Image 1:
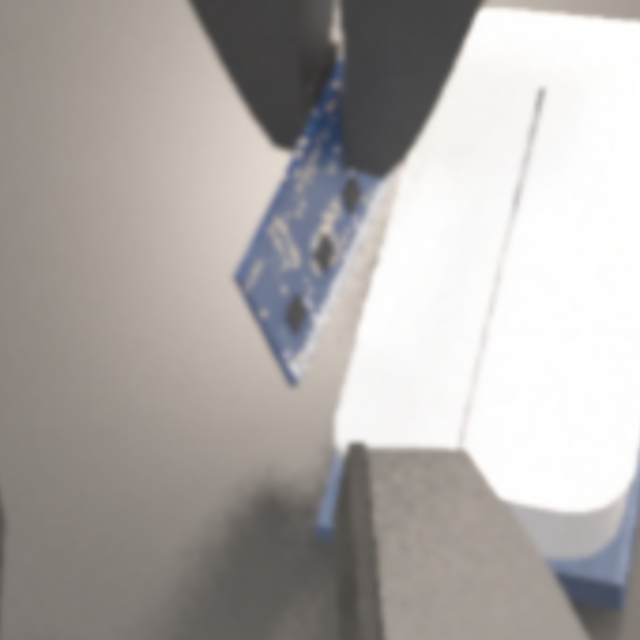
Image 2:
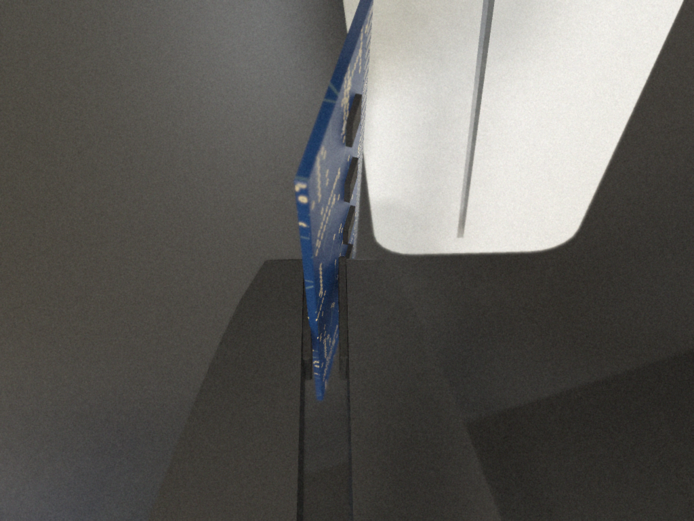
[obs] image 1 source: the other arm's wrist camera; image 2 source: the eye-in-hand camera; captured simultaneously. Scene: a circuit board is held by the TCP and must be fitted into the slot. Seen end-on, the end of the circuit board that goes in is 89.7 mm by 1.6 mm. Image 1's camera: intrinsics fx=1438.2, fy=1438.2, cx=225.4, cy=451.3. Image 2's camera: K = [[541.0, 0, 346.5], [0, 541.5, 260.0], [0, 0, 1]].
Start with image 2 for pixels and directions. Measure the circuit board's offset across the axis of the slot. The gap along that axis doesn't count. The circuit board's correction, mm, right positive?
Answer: 25.2 mm
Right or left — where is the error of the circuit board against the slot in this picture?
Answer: Left
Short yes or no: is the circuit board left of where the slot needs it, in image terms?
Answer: Yes
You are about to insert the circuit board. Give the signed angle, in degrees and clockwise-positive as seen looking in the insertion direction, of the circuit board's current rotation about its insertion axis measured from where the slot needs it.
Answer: +8°
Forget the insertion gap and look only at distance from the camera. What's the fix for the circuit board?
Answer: Move it toward the camera.
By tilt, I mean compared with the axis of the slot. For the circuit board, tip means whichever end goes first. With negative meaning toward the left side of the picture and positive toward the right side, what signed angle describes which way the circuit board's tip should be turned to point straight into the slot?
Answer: -11°
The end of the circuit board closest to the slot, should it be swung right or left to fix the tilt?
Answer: It should be swung left.
